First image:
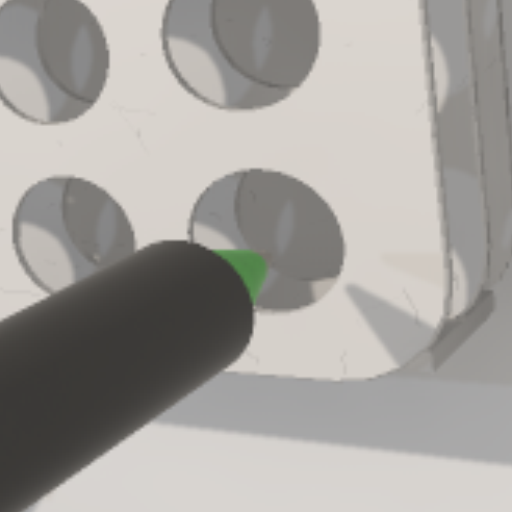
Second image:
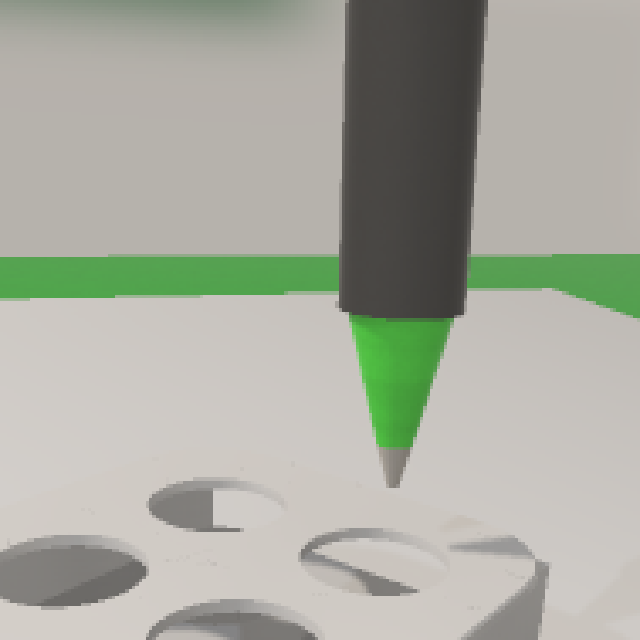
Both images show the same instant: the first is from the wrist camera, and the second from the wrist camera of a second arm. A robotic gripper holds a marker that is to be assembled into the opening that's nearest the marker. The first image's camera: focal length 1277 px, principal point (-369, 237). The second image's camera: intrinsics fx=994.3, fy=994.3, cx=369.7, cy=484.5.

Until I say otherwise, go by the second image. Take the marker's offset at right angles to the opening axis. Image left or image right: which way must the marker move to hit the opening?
Image left

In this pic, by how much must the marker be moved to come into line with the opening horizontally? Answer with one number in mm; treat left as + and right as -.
+2 mm

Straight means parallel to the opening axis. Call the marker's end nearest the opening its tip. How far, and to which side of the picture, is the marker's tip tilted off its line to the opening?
2° to the right

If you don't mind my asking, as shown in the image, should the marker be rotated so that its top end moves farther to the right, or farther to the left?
Its top end should move 2° farther to the right.

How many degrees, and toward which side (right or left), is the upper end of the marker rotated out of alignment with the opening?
2° to the left

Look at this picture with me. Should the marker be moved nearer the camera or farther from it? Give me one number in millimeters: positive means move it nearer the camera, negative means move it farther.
+4 mm

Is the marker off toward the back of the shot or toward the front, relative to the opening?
Toward the back

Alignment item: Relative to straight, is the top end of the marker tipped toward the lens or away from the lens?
The top end is tipped 2° away from the lens.
